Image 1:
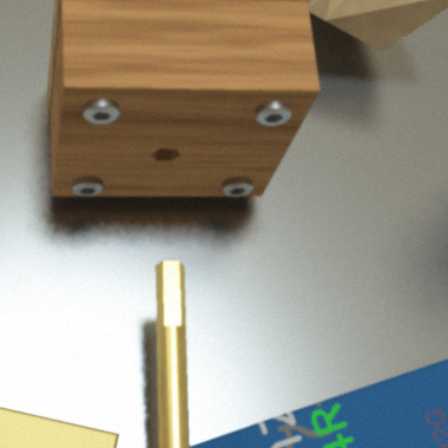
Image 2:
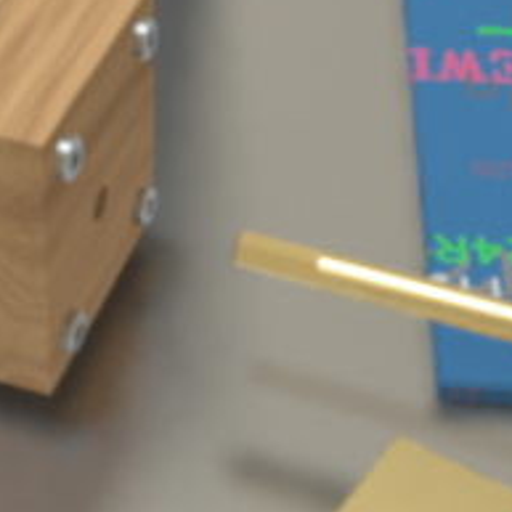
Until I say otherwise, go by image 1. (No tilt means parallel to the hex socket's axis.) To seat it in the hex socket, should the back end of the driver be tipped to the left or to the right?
right

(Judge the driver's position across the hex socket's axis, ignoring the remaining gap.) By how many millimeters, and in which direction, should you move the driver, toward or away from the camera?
1.4 mm toward the camera

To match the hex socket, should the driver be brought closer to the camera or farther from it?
Closer
